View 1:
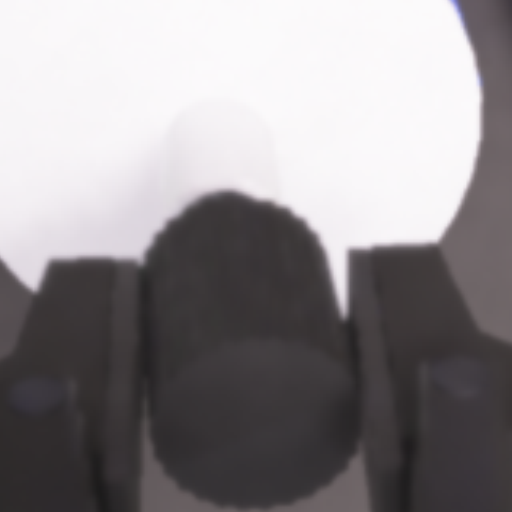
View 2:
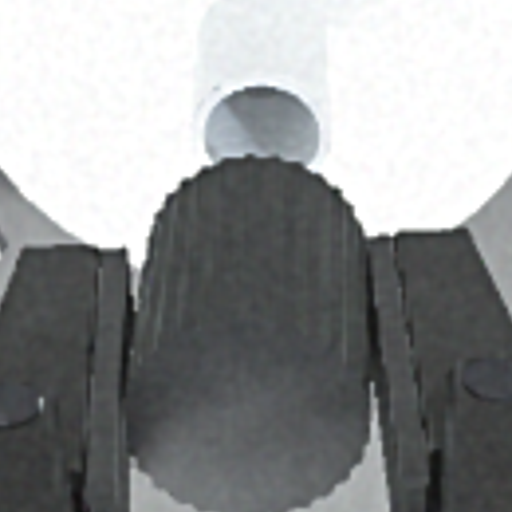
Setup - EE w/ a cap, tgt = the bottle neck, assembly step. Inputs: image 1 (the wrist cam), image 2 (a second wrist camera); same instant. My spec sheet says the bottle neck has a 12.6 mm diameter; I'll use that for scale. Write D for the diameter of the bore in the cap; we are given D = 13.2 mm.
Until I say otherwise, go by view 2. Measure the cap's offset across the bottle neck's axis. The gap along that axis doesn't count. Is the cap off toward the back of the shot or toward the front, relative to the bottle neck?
Toward the back
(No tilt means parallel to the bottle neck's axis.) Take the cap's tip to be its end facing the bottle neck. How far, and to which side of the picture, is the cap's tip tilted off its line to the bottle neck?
2° to the right
